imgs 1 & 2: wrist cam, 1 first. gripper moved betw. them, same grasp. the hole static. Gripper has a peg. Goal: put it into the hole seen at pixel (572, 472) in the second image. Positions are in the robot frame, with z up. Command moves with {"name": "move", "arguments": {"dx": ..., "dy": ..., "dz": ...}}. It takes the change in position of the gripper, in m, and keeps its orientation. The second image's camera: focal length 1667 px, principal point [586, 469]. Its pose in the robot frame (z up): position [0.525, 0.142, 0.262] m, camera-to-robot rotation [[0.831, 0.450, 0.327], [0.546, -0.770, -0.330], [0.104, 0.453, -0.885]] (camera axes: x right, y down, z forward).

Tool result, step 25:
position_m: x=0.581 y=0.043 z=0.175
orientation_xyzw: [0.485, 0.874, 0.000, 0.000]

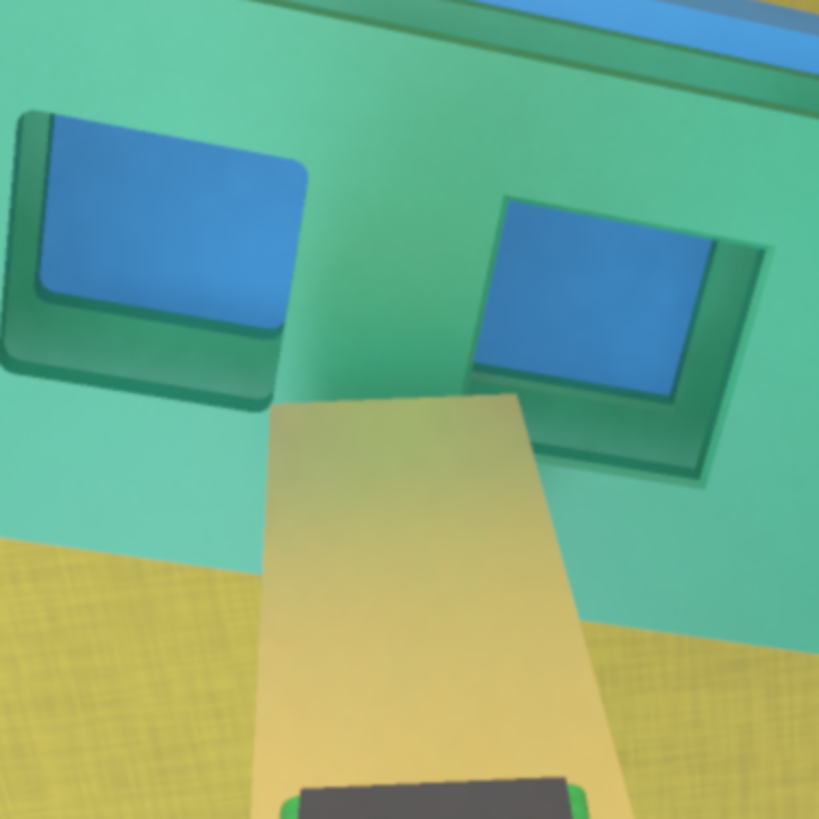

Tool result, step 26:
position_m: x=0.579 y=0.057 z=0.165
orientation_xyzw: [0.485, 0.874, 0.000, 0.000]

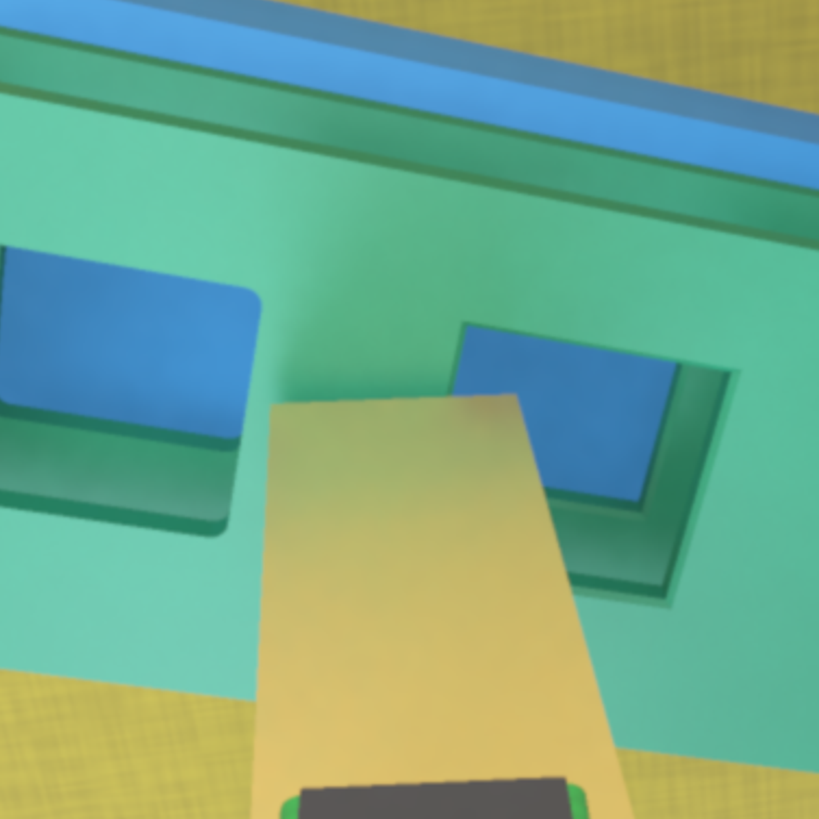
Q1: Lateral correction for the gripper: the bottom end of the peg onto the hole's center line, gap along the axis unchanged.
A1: {"name": "move", "arguments": {"dx": 0.018, "dy": 0.014, "dz": 0.000}}

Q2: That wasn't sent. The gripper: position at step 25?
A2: x=0.581 y=0.043 z=0.175
